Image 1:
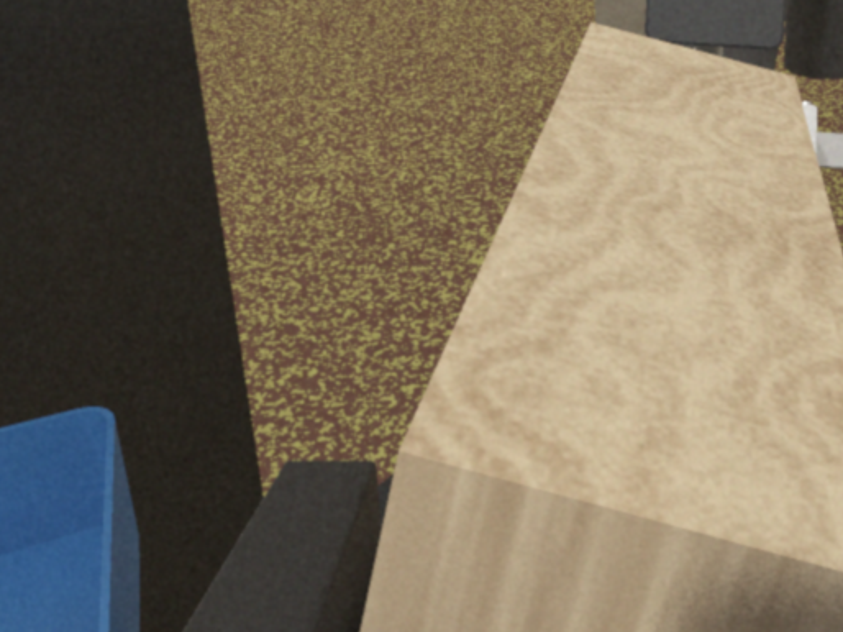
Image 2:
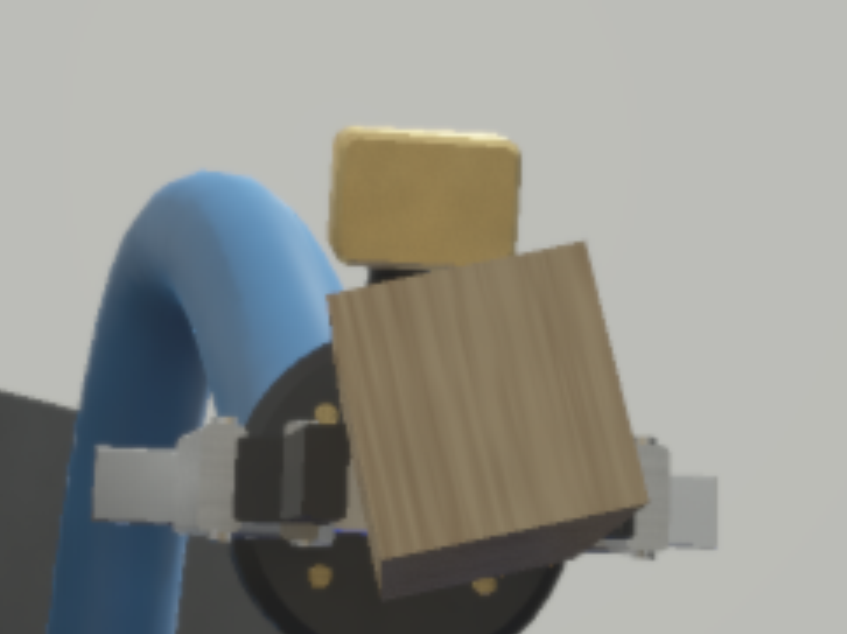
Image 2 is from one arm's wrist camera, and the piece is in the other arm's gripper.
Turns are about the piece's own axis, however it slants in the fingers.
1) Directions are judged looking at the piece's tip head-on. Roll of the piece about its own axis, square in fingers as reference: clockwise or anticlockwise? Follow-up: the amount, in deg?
14.0° anticlockwise
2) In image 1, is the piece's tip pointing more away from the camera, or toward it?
Away
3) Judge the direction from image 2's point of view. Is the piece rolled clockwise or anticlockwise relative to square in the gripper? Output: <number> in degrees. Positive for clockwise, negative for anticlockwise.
-14.0
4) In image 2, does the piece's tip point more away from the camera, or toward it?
Toward
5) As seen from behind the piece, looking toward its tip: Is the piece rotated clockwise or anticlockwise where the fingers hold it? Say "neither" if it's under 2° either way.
Clockwise
